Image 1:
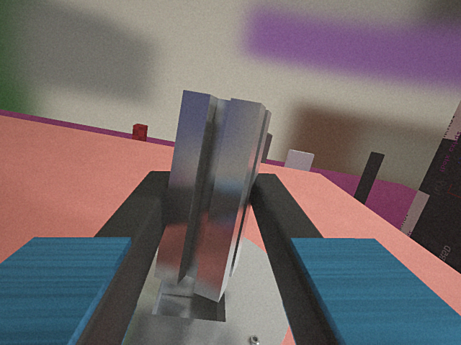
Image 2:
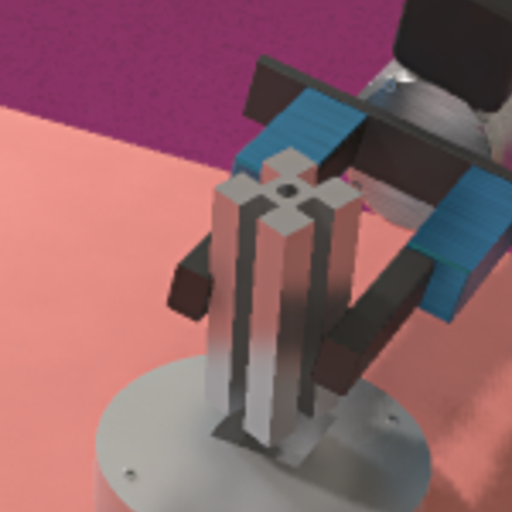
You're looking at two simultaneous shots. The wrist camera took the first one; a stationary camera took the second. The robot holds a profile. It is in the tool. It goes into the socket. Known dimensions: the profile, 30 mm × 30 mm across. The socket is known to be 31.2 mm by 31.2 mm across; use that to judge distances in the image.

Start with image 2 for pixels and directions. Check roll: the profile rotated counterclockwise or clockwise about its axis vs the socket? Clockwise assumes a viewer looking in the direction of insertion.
clockwise

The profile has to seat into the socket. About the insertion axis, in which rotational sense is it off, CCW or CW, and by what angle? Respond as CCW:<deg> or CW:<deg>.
CW:21

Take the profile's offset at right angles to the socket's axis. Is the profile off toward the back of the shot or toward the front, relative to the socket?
Toward the front

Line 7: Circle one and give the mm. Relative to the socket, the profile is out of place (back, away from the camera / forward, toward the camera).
Forward, toward the camera, 1.0 mm

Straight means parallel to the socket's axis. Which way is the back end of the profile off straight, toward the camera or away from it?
Toward the camera, by 6°.

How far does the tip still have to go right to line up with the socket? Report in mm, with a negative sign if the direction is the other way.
1.9

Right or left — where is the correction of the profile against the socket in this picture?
Right

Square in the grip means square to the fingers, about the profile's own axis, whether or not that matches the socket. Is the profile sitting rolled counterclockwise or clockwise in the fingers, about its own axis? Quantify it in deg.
clockwise, 20°

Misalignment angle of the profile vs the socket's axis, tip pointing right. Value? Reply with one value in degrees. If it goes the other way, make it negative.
2

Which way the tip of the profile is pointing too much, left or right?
It points too much to the right.
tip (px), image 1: [199, 270]
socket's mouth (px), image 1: [192, 289]
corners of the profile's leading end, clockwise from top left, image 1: [153, 276], [185, 247], [237, 265], [218, 302]
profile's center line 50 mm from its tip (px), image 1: [219, 169]
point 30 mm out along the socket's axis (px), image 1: [203, 236]
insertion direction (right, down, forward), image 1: [-0.21, 0.93, 0.29]
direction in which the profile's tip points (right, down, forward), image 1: [-0.20, 0.96, 0.18]
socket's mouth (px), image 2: [274, 426]
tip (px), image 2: [271, 401]
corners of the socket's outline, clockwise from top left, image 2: [251, 386], [338, 417], [297, 467], [208, 435]
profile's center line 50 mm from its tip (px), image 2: [281, 273]
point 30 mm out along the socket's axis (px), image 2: [284, 347]
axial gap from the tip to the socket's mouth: 9.9 mm
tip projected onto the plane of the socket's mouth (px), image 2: [267, 427]
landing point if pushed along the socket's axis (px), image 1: [195, 287]

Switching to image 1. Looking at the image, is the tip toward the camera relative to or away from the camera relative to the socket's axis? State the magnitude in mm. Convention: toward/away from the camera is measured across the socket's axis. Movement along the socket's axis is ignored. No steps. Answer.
away, 1.7 mm

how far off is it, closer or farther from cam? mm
farther, 1.7 mm
